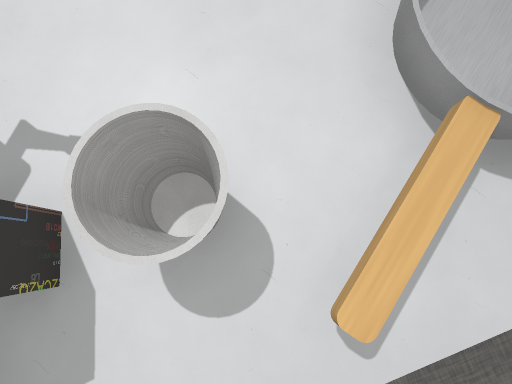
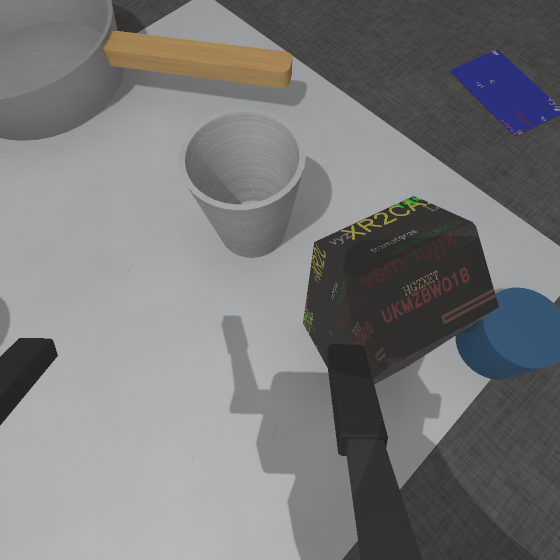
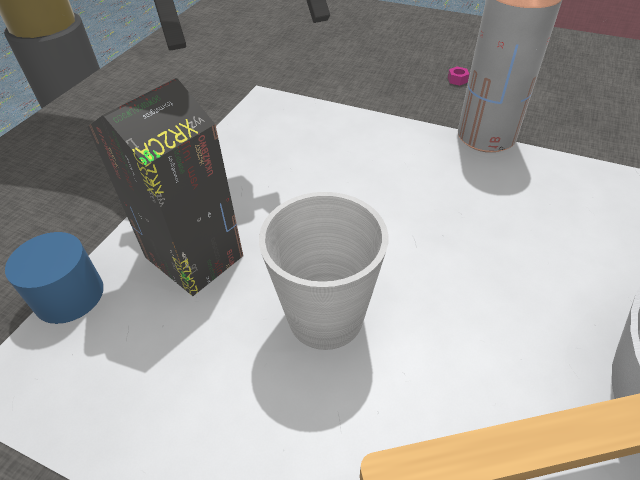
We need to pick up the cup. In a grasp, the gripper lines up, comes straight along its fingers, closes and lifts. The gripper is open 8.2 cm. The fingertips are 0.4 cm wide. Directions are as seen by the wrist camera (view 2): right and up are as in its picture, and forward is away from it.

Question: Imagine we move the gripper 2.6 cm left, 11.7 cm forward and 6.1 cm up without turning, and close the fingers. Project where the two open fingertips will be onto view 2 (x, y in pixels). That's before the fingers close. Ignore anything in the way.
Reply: (123, 211) and (260, 213)

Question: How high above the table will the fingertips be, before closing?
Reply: 5.6 cm

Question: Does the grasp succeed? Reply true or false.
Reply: false

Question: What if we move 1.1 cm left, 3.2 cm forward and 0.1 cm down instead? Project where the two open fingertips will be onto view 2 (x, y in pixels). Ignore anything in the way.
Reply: (76, 336) and (289, 341)

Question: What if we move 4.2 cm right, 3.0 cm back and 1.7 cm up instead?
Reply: (168, 294) and (533, 300)

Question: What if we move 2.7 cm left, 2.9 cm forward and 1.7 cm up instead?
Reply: (26, 290) and (244, 294)

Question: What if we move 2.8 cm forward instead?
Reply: (99, 334) and (318, 338)

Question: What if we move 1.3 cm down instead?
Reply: (56, 390) and (327, 396)

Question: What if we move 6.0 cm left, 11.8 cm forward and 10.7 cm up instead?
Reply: (66, 135) and (203, 136)

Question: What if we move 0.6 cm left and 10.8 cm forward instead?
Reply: (150, 315) and (293, 318)
